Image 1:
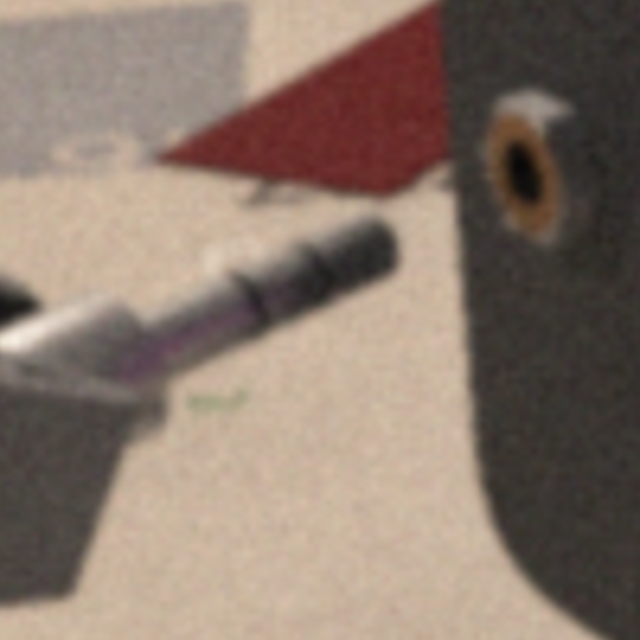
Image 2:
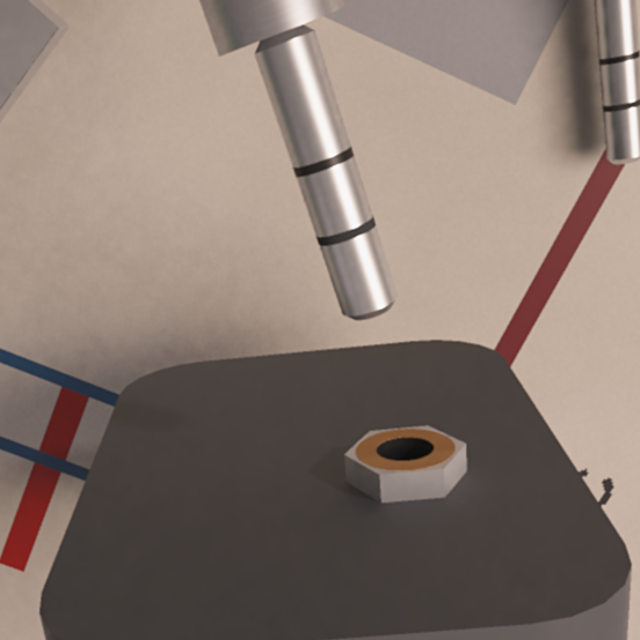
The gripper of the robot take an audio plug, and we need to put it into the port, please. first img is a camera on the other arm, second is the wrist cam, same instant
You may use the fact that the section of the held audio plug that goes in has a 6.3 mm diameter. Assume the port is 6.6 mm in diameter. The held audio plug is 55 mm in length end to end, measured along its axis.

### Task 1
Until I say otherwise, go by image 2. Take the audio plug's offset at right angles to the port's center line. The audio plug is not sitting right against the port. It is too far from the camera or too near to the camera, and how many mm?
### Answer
Too far from the camera, by 1 mm.
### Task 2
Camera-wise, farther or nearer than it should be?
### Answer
Farther
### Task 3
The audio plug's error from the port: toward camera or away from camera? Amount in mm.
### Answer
Away from camera, 1 mm.
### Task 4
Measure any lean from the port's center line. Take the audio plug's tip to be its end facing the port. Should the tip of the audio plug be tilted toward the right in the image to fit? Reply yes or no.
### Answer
no
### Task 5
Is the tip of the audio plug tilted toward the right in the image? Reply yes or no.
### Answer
yes
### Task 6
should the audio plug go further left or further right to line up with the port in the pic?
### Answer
further right
